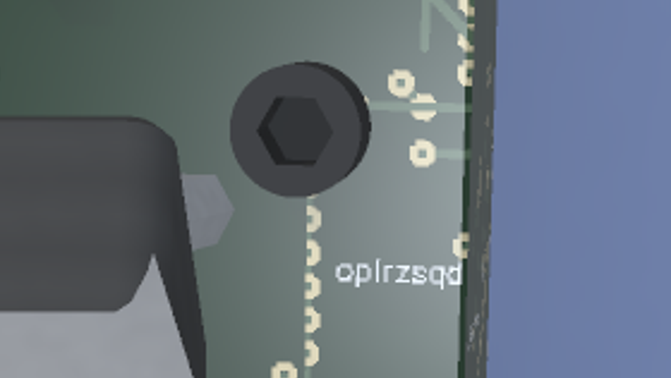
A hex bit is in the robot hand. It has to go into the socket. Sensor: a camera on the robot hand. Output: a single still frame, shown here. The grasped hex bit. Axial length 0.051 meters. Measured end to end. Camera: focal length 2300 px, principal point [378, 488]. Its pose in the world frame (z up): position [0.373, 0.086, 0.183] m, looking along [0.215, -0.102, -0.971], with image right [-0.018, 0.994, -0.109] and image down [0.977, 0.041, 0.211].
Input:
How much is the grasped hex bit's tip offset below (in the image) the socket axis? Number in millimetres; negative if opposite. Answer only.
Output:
2
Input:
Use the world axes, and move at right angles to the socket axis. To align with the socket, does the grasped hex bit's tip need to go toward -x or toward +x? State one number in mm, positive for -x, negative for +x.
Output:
2
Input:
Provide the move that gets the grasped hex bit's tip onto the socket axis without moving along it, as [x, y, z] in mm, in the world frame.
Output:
[-1.5, -0.1, 0.0]
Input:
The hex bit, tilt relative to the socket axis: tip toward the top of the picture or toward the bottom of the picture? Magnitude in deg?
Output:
Can't tell exactly from this view: somewhere between 32° up and 26° down. A closer look or another angle would help.
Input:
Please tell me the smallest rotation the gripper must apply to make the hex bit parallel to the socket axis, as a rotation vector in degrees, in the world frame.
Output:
[-13, 0, 0]
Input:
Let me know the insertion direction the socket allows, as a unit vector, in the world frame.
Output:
[0.00, 0.00, -1.00]
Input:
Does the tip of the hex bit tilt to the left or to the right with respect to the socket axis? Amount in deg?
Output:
Can't tell exactly from this view: probably between 32° left and 26° right. I'd look again from closer, or from another side.
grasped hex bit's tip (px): [199, 208]
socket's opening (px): [294, 131]
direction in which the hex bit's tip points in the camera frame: [0.33, -0.20, 0.92]
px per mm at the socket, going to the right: 18.0
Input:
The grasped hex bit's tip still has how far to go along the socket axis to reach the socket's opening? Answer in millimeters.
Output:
Unclear when looking along the axis: roughly 22 to 36 mm. A look from the side would help.
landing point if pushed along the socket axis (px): [296, 159]
